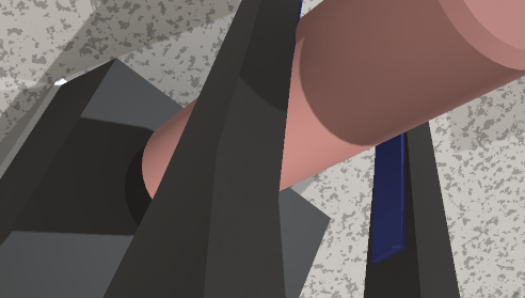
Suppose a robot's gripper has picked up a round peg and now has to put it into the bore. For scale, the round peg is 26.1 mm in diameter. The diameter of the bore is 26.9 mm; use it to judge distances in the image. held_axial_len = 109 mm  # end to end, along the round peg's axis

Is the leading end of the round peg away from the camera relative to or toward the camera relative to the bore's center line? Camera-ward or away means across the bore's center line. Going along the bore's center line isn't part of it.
toward
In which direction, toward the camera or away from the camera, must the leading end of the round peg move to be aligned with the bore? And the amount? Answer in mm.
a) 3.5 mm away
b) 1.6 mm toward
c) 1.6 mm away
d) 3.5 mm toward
c
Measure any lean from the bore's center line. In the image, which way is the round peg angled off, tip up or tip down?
Tip down
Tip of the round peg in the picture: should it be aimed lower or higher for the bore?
higher
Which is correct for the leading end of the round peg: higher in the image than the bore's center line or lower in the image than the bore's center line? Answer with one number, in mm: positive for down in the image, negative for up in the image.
-3.2
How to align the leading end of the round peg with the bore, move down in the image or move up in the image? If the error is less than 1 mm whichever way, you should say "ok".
down
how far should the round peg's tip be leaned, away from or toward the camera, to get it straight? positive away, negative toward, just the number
-5°
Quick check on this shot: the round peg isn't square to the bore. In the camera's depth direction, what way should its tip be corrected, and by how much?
Toward the camera, 5°
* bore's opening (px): x=174, y=188
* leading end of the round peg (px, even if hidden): x=191, y=171
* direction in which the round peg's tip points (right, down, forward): [-0.51, 0.35, 0.78]
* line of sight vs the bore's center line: 30 degrees
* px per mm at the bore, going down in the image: 4.0
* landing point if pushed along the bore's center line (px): x=166, y=177
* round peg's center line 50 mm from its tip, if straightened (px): x=322, y=141
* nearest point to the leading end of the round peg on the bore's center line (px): x=199, y=183
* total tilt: 10 degrees
